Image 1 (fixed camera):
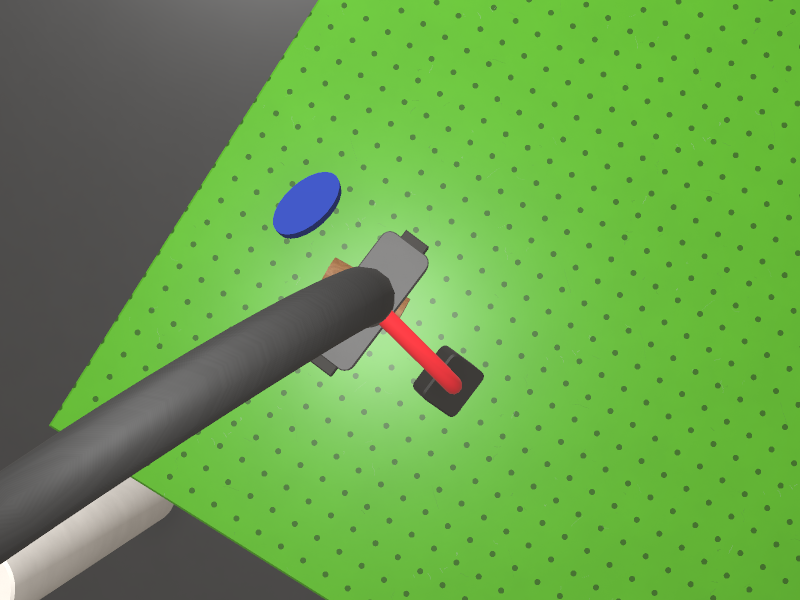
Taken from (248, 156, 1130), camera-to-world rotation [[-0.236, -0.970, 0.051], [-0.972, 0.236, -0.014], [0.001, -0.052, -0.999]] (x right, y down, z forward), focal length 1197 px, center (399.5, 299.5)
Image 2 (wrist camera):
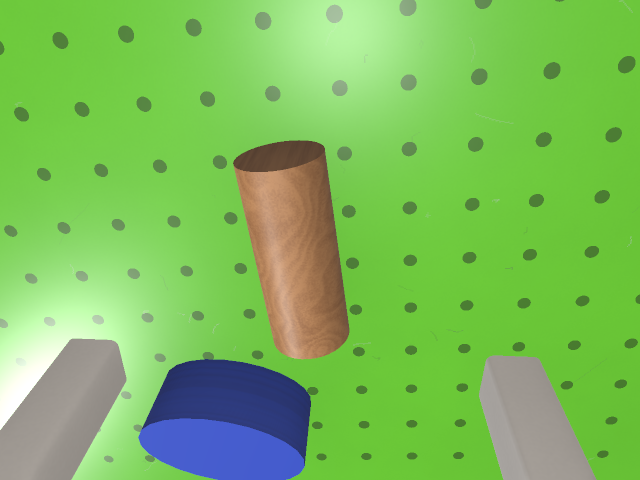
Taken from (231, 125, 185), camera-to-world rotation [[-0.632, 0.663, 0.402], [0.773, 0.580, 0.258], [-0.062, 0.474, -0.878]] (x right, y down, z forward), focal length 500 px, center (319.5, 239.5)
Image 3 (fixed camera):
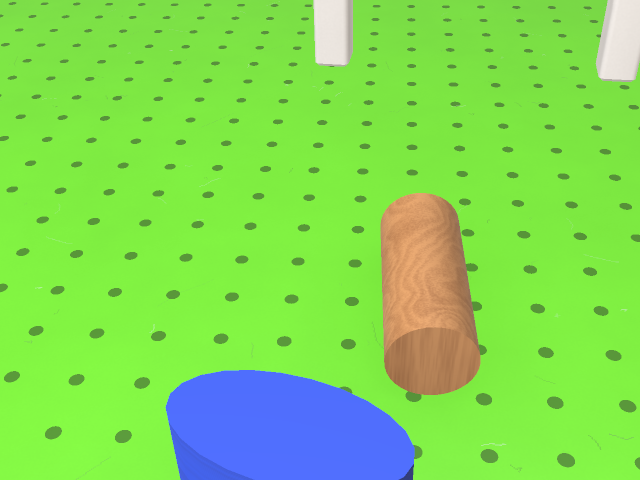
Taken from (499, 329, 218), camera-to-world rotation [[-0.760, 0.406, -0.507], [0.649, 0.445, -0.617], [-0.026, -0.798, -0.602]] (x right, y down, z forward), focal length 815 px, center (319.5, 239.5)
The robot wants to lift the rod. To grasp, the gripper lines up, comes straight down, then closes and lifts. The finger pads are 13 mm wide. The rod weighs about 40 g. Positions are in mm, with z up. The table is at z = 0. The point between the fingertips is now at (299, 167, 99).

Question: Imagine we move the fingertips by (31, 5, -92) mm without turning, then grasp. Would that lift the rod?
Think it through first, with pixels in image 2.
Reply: Open fingertips: (188, 256) and (382, 262)
Their height above the table: 7 mm
Way in: clear.
The fingers overlap it by 26 mm from their tips.
Width at the pads: 33 mm
Once gripped, the pads press on it head-on.
Weight: about 40 g
Center of mass: (296, 252), 9 mm horizontally from the middle of where it's gripped
The pads can hold that.
Answer: Yes.

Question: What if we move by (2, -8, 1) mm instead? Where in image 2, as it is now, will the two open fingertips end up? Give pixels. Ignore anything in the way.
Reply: (88, 351) and (450, 366)

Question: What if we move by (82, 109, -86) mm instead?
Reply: (305, 447) and (468, 455)

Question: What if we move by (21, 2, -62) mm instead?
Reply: (173, 276) and (401, 283)

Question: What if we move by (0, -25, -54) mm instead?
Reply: (125, 200) and (385, 207)

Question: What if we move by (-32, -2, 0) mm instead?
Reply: (189, 265) and (597, 278)

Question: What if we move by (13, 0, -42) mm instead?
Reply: (159, 291) and (419, 300)

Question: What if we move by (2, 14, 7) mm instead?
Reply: (161, 413) and (524, 431)
